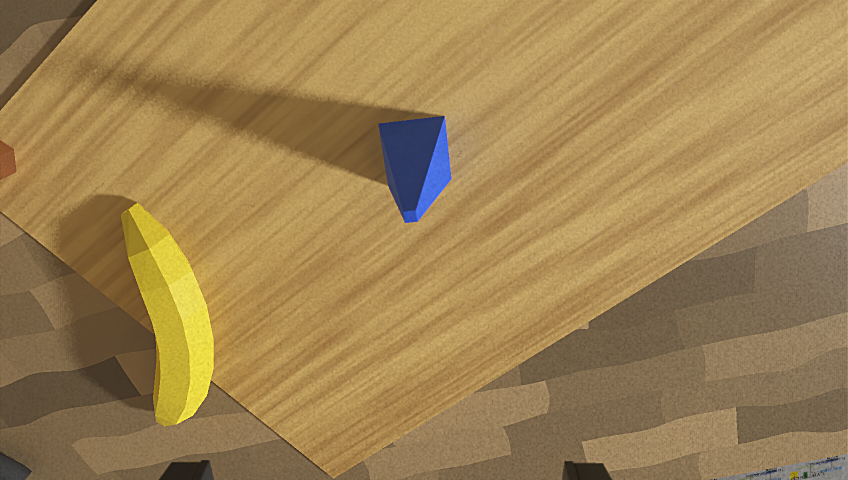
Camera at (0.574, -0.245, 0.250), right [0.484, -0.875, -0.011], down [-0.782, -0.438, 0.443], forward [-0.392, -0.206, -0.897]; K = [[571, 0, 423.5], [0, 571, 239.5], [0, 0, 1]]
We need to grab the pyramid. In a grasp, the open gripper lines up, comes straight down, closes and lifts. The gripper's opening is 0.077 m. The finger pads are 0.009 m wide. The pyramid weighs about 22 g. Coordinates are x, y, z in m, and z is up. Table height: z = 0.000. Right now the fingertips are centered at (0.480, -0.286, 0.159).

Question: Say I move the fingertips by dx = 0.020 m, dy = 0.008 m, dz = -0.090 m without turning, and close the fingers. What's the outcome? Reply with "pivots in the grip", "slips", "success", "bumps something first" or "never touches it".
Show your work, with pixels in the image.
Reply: Open fingertips: (299, 220) and (522, 219)
Their height above the table: 0.070 m
Way in: clear.
The fingers overlap it by 0.003 m from their tips.
Width at the pads: 0.004 m
Once gripped, the pads press on it about 10° from head-on.
Weight: about 22 g
Center of mass: (414, 167), 0.000 m horizontally from the middle of where it's gripped
The pads can hold that.
Answer: success
